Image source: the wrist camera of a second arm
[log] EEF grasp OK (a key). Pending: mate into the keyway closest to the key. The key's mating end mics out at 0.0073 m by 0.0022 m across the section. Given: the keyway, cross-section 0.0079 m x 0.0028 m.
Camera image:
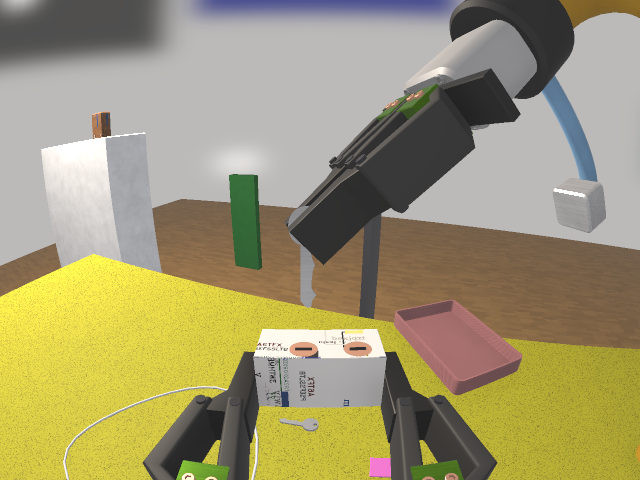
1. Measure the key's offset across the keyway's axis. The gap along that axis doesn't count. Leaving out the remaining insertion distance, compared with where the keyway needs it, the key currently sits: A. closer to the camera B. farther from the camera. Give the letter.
B
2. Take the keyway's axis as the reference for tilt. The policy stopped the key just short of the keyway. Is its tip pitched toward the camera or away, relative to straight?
Its tip is pitched toward the camera.
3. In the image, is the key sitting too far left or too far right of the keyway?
Right
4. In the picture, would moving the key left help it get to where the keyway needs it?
Yes
